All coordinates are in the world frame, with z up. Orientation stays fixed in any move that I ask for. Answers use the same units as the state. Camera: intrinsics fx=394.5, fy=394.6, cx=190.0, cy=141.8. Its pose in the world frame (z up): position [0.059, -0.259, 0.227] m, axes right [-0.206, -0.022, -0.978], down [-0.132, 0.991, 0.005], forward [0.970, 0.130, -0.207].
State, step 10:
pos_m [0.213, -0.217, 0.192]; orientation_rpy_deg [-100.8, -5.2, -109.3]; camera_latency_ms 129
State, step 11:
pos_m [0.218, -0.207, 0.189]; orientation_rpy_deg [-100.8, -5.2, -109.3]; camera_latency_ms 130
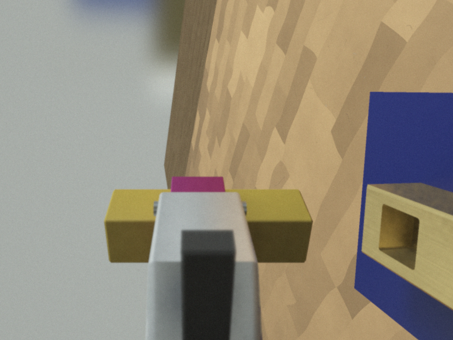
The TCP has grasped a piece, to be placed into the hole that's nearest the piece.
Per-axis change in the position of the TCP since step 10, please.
[0.005, 0.010, -0.003]

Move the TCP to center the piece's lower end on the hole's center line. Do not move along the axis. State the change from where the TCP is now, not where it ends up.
[-0.002, 0.006, 0.000]

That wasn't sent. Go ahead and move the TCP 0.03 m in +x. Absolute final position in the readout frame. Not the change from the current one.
[0.248, -0.207, 0.189]
